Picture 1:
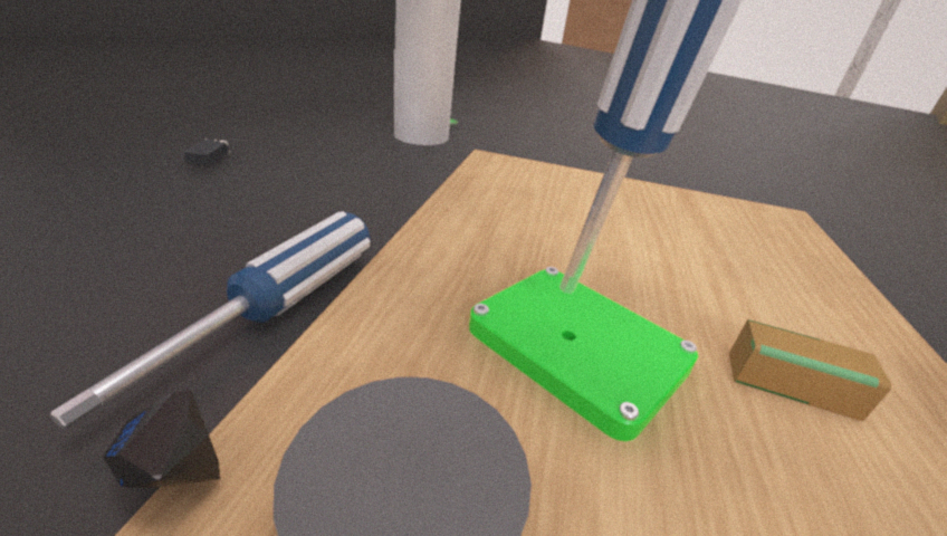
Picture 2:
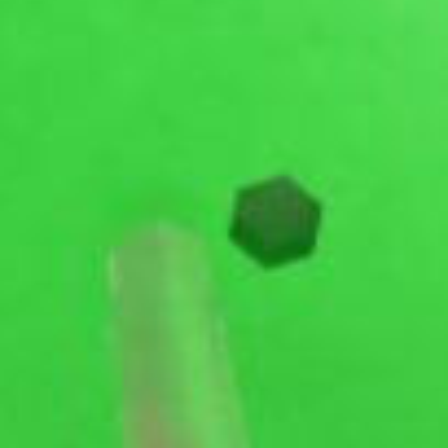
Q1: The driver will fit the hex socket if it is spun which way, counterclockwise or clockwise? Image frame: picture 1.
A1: clockwise

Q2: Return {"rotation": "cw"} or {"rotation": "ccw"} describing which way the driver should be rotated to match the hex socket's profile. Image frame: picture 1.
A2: {"rotation": "cw"}

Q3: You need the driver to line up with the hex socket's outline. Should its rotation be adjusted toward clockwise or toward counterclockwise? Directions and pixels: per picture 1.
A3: It should be adjusted toward clockwise.

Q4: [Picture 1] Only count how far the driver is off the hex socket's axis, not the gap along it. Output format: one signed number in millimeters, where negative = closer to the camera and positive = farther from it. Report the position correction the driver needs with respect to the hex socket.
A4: -3

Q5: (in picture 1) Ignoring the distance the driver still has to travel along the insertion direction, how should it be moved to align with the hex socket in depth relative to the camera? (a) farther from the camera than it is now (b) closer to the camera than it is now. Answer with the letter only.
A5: b

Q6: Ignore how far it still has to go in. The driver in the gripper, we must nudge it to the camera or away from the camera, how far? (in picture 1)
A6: To the camera, 3 mm.

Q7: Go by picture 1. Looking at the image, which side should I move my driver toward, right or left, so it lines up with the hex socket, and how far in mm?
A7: Right, 6 mm

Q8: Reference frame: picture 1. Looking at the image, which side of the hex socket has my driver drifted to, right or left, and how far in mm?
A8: Left, 6 mm

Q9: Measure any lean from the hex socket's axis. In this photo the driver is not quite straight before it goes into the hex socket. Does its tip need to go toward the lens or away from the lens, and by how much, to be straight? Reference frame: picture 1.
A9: Toward the lens, 11°

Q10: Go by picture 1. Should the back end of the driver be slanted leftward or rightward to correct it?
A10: It should be slanted leftward.
